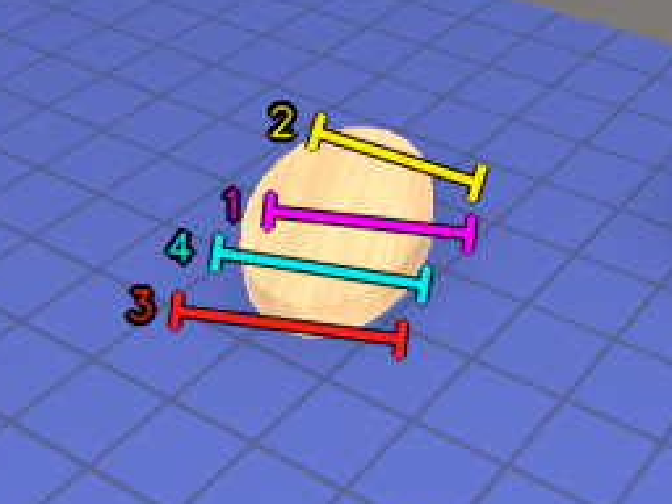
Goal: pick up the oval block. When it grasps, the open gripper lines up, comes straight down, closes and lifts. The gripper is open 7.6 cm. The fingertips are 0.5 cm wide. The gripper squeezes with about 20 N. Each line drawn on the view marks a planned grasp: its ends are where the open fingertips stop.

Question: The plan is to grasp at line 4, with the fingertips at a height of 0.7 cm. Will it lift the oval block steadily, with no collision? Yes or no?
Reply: Yes
